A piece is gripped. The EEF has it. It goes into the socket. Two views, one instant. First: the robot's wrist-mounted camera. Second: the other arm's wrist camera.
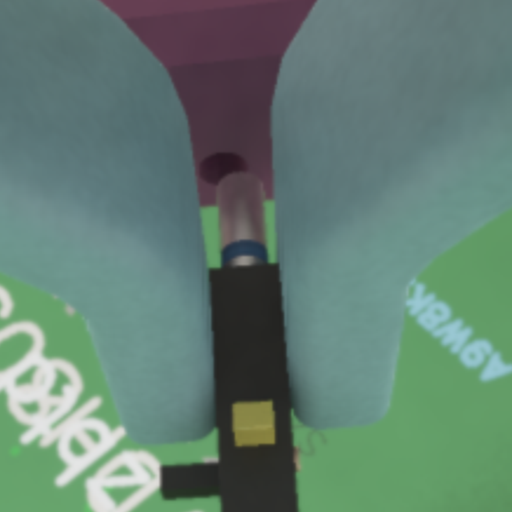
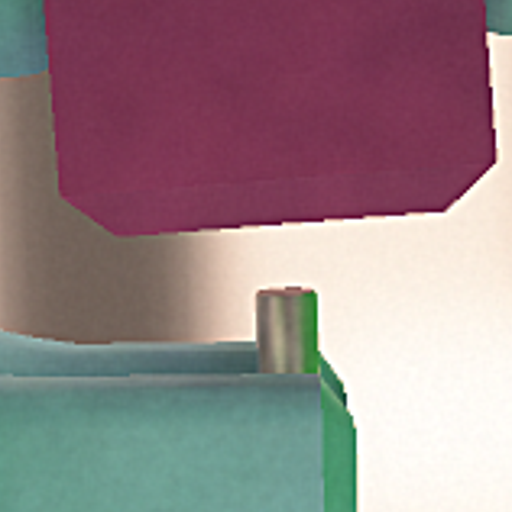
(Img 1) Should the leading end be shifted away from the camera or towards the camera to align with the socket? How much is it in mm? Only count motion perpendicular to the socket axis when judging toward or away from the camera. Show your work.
Img 1: leading end at (239, 187), socket at (223, 169)
Img 2: leading end at (285, 291), socket at (337, 206)
Let g be the gap along the axis, d the offset away from img 1's camera, and s the offset to the right in img 1
s ≈ 1.3 mm
In img 1 it looks 1.5 mm out along the axis: 0.78 g + 0.62 d - 0.01 s = 1.5
In img 2 it looks -3.6 mm across the axis (right is positive): 1.0 d + 0.05 s = -3.6
Solving: g = 4.9 mm, d = -3.7 mm
=> Away, 3.7 mm

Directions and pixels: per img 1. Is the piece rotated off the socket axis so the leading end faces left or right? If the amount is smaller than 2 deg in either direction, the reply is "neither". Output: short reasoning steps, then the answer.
Leading end at (239, 187)
20 mm back along its center line: (253, 403)
If it were straight, that would be at (259, 406)
The difference has a component of 5.9 px left
At about 13.22 px/mm, that's 5.9 / 13.22 = 0.4 mm
Its rear end leans asin(0.4 / 20) = 1° that way, so its leading end points right
=> neither

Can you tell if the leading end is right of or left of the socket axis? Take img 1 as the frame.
Right

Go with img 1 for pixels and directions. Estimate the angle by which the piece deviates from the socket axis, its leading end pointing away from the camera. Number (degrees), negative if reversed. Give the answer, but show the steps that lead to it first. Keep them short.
If it were straight, the piece would be seen about 52° from end-on
It's seen about 50° from end-on
Its rear end leans 52 - 50 = 2° towards the camera, so its leading end points away from the camera
=> 2
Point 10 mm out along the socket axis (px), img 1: (231, 267)
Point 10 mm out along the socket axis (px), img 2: (350, 365)
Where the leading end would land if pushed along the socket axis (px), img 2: (279, 212)
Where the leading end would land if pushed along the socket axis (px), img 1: (235, 138)
